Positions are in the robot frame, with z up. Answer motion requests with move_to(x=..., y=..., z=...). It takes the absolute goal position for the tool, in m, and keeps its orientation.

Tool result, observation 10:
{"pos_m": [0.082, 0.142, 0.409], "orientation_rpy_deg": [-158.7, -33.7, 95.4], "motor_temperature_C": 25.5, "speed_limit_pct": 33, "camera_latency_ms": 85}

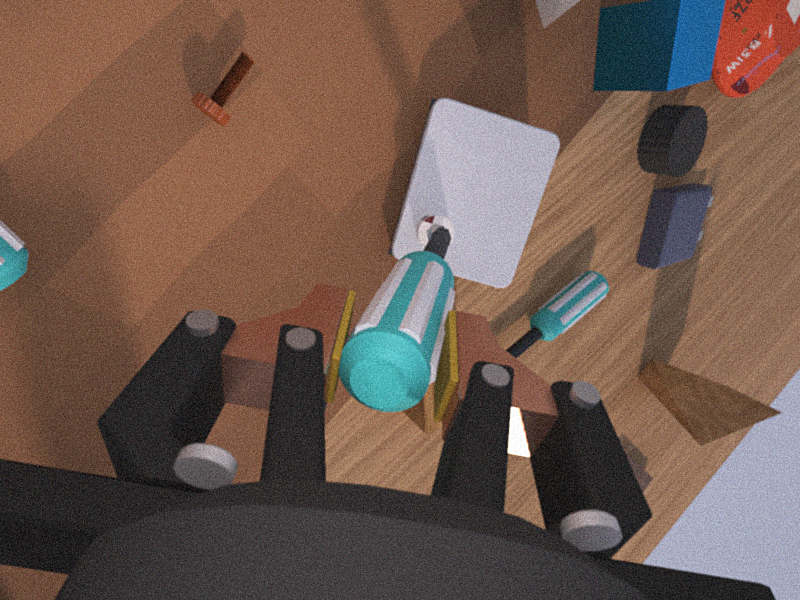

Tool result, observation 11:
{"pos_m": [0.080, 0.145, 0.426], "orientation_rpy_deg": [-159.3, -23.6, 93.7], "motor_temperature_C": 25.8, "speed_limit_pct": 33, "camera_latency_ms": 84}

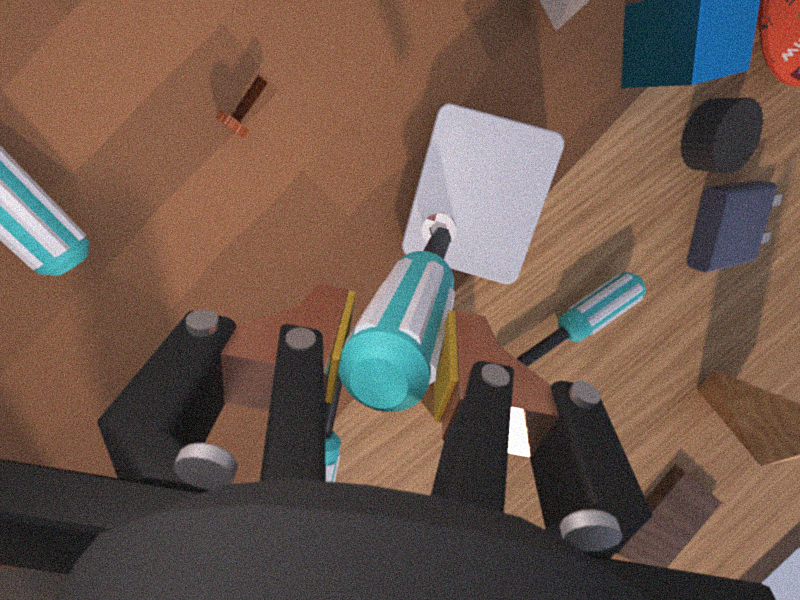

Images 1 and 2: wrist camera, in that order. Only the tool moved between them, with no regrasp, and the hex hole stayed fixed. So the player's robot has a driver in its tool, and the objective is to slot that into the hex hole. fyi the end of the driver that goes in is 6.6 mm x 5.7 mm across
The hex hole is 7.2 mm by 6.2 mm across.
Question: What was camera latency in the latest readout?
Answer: 84 ms
